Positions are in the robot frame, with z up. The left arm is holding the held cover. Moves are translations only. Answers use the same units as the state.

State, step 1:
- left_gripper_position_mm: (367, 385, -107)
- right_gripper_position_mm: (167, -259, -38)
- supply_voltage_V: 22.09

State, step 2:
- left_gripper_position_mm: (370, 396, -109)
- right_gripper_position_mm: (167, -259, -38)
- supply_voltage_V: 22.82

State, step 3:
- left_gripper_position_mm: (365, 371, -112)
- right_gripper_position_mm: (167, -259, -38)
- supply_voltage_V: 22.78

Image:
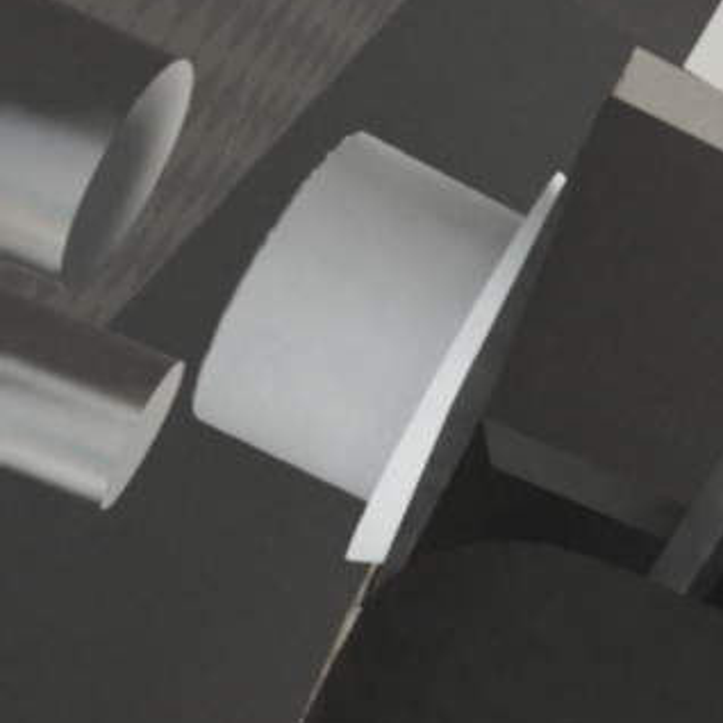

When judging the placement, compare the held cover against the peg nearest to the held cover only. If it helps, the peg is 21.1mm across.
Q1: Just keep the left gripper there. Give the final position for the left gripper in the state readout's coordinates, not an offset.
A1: (365, 371, -112)
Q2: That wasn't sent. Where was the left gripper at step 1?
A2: (367, 385, -107)
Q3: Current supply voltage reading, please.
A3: 22.78 V
